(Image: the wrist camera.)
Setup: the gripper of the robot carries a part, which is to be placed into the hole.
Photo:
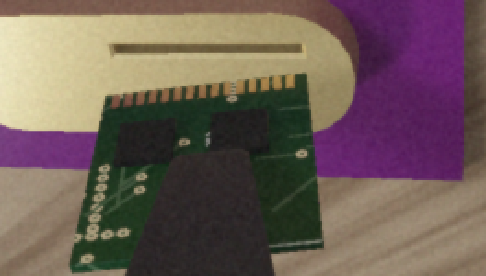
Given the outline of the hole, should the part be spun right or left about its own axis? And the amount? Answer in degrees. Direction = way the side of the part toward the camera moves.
0°
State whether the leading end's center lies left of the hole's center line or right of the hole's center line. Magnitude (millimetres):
2.1 mm right
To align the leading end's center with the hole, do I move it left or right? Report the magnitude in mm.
2.1 mm left
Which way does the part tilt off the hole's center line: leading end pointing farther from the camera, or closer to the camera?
Farther
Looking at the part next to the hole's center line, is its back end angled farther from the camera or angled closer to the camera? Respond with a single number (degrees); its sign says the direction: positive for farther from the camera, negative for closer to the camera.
-9
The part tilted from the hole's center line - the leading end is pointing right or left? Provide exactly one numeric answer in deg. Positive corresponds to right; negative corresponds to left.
-8
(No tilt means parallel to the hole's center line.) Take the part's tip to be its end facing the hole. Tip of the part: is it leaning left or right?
Left.
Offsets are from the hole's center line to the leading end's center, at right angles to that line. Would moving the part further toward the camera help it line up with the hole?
No
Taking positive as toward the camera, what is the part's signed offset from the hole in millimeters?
+1.1 mm
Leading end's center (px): (206, 87)
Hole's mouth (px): (205, 51)
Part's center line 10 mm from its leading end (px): (203, 123)
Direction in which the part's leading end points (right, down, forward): [0.00, -0.57, 0.82]
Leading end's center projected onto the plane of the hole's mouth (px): (218, 50)
